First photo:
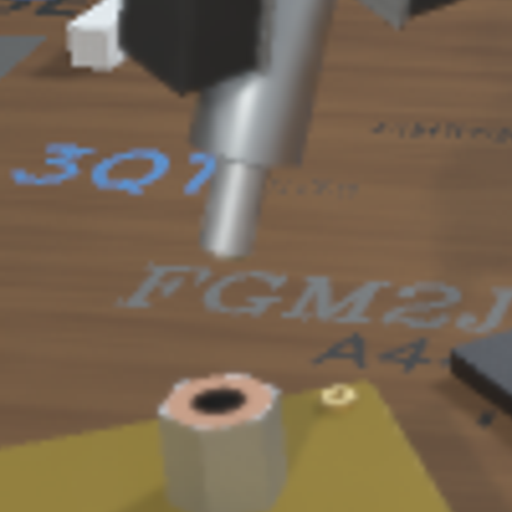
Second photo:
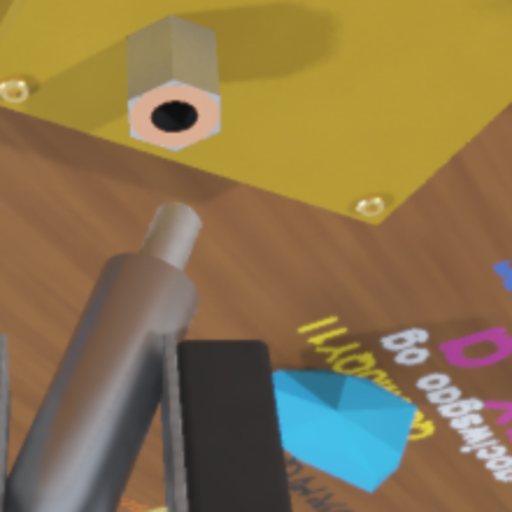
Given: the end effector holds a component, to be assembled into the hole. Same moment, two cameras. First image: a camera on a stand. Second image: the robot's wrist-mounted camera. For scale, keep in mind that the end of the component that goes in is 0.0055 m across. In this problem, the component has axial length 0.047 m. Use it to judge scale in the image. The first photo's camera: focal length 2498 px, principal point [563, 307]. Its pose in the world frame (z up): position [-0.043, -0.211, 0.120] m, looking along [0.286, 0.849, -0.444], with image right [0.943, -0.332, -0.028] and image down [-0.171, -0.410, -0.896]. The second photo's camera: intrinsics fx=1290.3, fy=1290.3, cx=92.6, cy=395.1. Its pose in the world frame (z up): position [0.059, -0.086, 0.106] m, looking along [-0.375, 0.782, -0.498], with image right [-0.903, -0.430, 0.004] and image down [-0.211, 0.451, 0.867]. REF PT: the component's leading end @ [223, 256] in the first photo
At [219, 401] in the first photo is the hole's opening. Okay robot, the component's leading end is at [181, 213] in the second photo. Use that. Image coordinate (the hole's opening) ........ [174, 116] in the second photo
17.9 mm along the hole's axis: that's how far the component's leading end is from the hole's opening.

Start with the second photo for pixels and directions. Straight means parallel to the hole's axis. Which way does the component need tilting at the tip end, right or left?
Left
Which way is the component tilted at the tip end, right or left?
Right
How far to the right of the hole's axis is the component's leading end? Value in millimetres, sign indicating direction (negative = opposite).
0.3
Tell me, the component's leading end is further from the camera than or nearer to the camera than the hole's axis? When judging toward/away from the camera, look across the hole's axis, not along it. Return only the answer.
nearer
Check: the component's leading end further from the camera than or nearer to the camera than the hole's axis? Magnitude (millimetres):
nearer, 3.3 mm
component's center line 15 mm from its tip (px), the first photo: [252, 113]
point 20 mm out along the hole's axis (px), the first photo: [201, 229]
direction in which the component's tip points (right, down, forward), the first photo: [-0.22, 0.96, 0.19]
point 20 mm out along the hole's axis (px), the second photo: [180, 244]
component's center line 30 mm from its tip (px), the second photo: [91, 425]
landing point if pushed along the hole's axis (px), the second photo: [175, 98]
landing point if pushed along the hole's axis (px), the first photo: [238, 411]
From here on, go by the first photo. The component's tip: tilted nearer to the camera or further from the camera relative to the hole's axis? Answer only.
nearer
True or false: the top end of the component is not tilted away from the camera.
False
